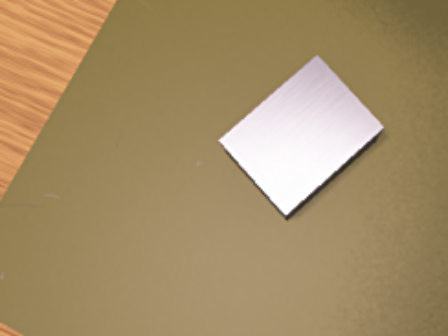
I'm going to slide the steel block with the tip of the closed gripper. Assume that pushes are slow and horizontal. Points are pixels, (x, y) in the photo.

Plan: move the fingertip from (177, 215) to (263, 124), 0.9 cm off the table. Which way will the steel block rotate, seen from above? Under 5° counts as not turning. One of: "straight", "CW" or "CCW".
CW
